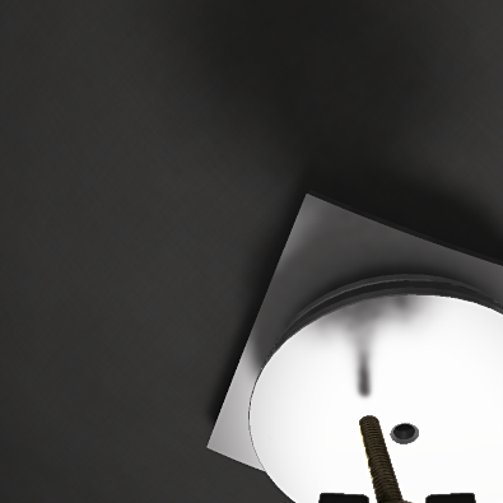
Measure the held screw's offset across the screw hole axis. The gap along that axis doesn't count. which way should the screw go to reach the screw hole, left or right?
right
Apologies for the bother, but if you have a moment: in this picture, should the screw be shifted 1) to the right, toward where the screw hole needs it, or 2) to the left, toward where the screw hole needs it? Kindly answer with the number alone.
1
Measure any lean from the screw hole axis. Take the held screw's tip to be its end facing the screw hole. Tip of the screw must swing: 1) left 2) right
2
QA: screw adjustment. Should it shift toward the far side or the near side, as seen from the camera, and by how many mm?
Far side, 10.3 mm
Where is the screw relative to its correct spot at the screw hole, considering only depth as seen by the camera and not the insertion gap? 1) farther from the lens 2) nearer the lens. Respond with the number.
2
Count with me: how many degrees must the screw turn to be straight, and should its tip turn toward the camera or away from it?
4 degrees, away from the camera.
